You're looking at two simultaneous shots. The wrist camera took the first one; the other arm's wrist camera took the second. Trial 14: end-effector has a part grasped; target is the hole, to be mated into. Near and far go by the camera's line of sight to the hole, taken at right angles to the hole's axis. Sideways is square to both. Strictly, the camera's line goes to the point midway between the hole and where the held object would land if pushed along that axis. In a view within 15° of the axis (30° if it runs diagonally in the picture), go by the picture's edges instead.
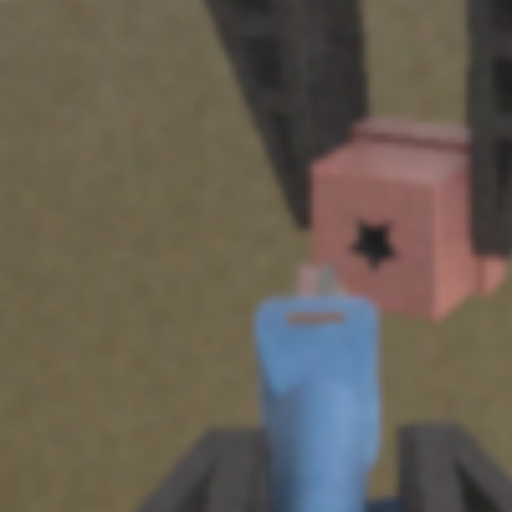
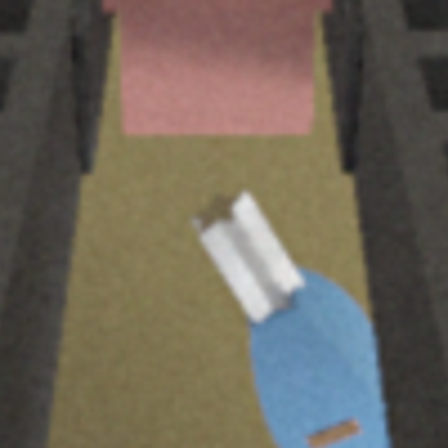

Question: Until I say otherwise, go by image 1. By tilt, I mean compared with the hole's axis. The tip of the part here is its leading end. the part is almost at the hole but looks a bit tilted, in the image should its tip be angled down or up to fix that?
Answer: its tip should be angled down.
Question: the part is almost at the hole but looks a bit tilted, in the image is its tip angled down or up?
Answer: its tip is angled up.
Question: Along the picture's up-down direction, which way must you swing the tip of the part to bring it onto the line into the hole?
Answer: Downward
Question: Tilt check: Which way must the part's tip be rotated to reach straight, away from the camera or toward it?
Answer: The tip must be rotated 22° toward the camera.
